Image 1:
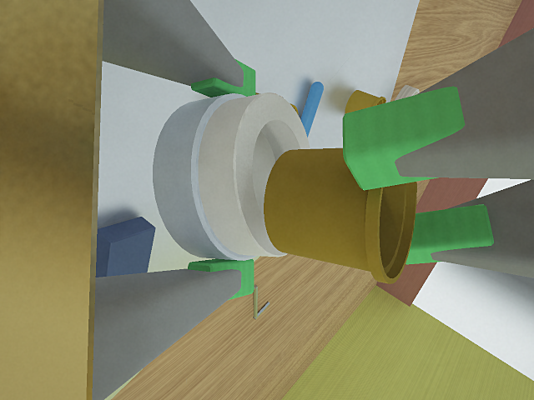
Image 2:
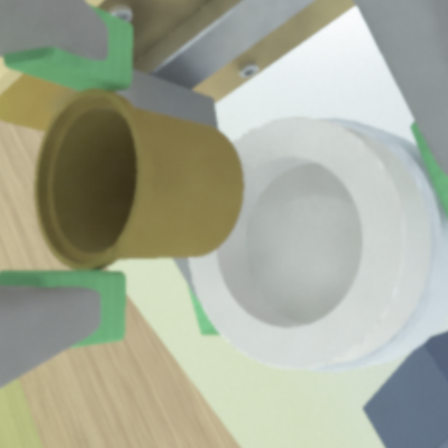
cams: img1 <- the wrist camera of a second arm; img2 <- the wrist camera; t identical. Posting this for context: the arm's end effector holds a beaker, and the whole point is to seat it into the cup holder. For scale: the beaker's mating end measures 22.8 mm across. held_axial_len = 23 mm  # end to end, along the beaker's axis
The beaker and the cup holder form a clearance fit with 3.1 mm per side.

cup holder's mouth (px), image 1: [281, 175]
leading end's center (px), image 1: [292, 201]
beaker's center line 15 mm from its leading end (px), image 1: [358, 207]
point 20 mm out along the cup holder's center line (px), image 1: [356, 170]
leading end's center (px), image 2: [194, 190]
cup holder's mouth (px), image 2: [284, 241]
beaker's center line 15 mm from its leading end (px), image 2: [125, 183]
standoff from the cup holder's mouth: 0.94 cm
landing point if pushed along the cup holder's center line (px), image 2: [227, 195]
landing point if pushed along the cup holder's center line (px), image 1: [256, 202]
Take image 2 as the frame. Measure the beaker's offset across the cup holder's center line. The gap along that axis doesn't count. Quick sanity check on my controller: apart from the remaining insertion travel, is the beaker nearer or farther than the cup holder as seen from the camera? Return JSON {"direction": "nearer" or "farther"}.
{"direction": "farther"}
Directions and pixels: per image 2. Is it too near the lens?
No
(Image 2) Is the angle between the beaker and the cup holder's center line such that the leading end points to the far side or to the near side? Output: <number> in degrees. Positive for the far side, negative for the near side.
-7
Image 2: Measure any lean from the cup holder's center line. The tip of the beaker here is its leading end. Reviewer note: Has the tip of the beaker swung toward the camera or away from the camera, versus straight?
The tip has swung 7° toward the camera.
